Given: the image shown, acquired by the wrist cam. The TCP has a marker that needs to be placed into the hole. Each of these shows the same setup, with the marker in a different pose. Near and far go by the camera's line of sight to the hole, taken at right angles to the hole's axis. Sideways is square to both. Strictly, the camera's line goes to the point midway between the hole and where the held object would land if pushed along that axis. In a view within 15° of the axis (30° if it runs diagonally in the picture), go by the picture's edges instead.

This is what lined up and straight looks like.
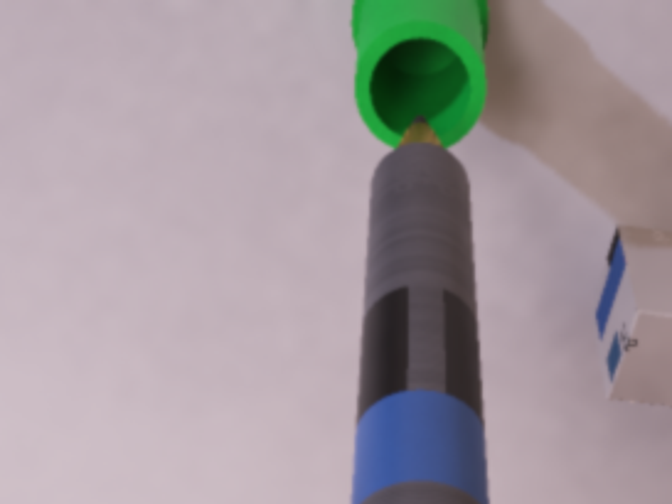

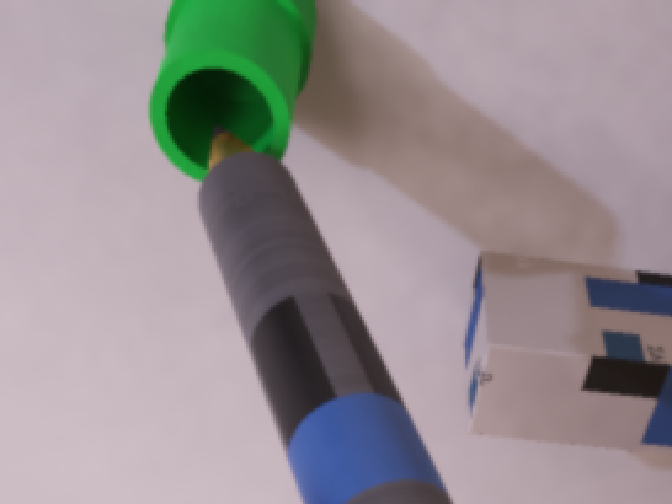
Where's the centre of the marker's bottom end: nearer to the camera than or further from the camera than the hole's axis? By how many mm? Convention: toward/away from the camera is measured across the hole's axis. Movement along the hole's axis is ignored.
further, 0.9 mm

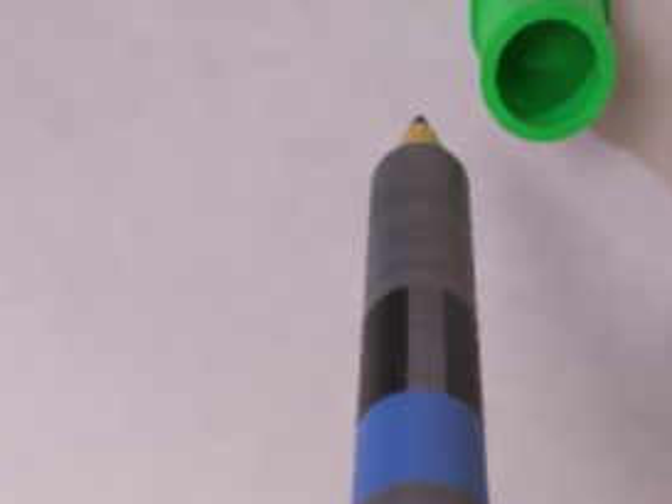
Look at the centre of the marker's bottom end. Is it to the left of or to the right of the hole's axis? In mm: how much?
left, 25.1 mm
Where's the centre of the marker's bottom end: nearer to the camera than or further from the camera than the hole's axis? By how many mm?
further, 3.3 mm

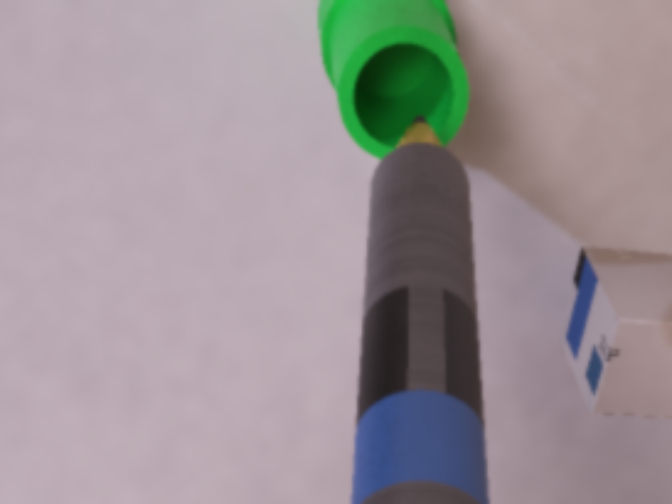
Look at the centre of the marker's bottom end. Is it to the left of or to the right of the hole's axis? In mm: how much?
right, 1.9 mm
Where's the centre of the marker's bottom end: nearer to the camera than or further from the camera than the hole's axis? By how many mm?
further, 0.6 mm

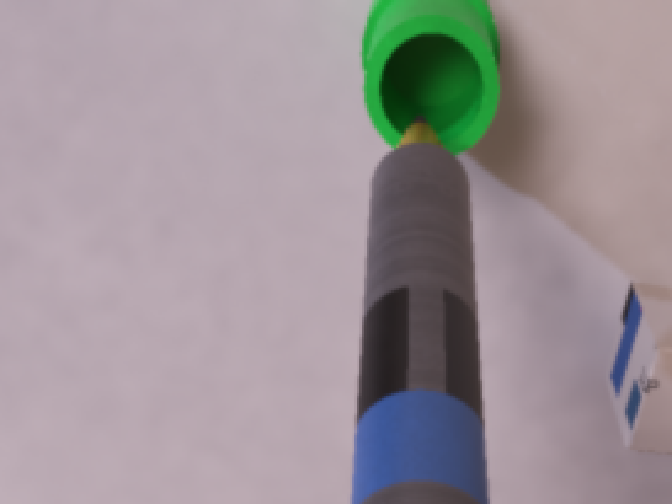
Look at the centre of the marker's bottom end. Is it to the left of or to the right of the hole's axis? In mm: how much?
left, 2.2 mm
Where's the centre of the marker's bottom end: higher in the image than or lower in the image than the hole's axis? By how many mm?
lower, 3.9 mm

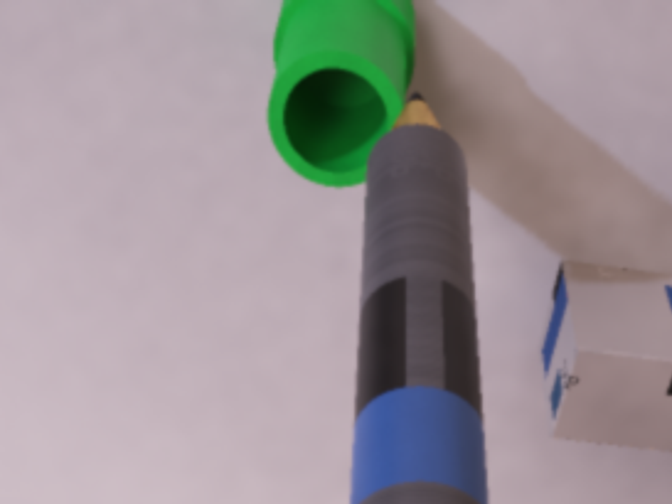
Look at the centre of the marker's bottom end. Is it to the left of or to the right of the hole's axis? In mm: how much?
right, 15.1 mm
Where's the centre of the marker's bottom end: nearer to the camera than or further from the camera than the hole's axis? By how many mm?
nearer, 6.9 mm

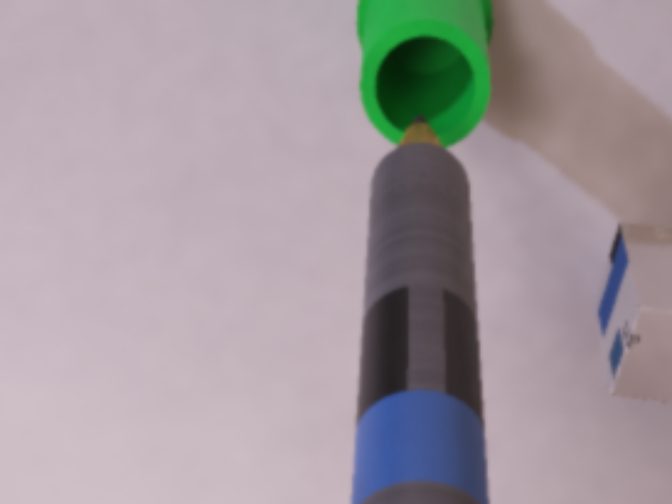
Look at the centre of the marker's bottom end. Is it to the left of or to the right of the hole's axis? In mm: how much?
left, 1.0 mm
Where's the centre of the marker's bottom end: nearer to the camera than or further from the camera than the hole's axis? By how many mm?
nearer, 0.6 mm

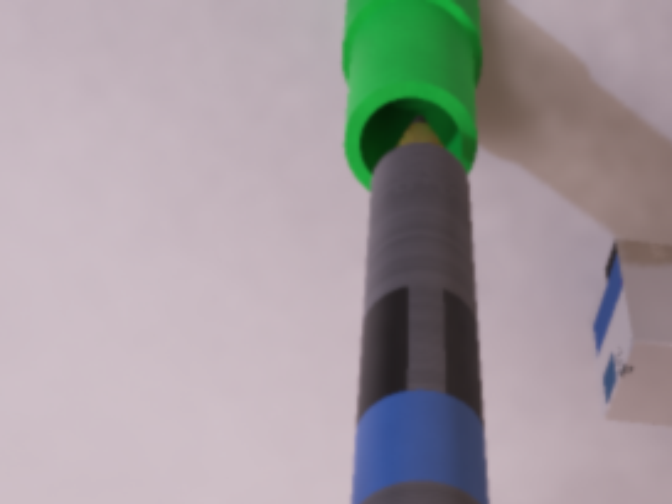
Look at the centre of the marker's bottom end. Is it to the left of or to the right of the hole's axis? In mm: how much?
right, 1.8 mm
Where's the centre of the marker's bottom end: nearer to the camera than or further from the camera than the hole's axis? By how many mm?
nearer, 6.4 mm
